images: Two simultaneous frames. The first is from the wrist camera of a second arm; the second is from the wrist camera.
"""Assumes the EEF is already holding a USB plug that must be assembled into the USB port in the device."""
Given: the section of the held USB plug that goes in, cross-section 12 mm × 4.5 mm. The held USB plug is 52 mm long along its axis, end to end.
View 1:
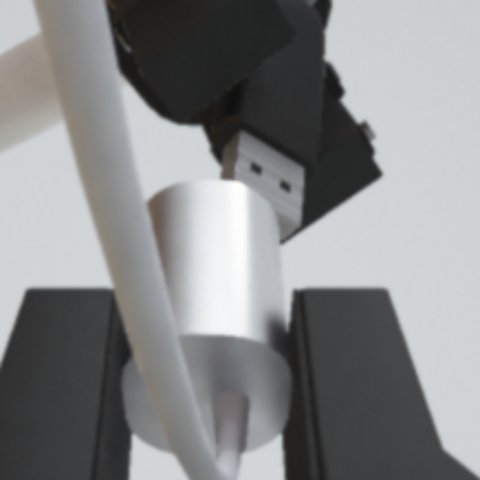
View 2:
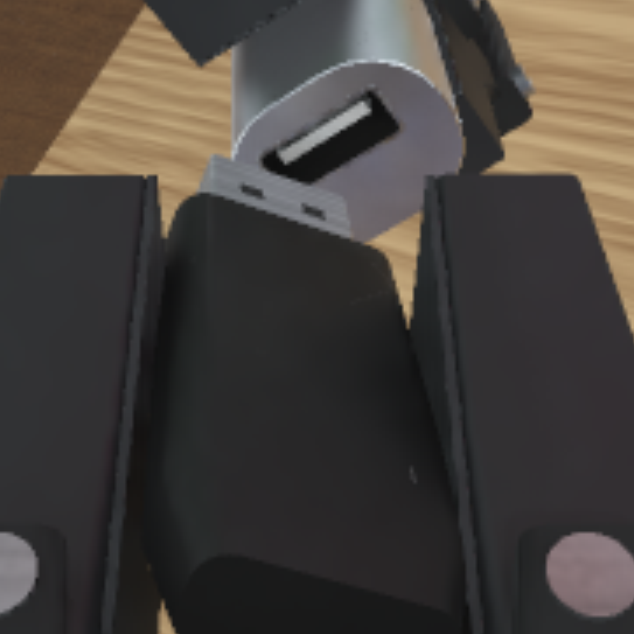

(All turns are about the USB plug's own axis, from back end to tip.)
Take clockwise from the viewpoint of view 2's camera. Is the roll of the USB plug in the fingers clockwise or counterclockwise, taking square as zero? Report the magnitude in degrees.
clockwise, 21°

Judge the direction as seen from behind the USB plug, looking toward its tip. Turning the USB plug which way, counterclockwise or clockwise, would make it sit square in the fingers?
counterclockwise

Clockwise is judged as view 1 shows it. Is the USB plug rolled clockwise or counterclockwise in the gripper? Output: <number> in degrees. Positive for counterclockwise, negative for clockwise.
21

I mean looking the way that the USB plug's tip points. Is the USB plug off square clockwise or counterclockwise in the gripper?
clockwise
